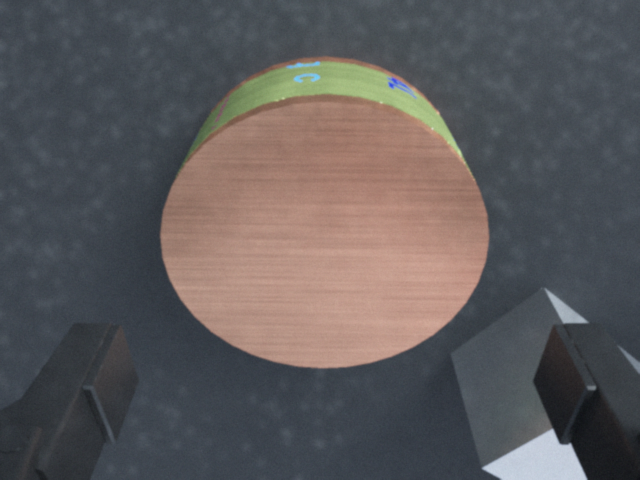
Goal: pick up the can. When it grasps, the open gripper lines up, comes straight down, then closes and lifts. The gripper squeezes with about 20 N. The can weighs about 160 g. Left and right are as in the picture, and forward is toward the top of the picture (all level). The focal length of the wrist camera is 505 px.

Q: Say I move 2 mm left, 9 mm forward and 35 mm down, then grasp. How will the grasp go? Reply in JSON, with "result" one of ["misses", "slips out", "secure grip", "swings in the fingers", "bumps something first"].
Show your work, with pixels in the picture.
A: Open fingertips: (155, 235) and (497, 235)
Their height above the table: 26 mm
Way in: clear.
The fingers overlap it by 9 mm from their tips.
Width at the pads: 84 mm
Once gripped, the pads press on it head-on.
Weight: about 160 g
Center of mass: (324, 222), 2 mm horizontally from the middle of where it's gripped
The pads can hold that.
Answer: {"result": "secure grip"}
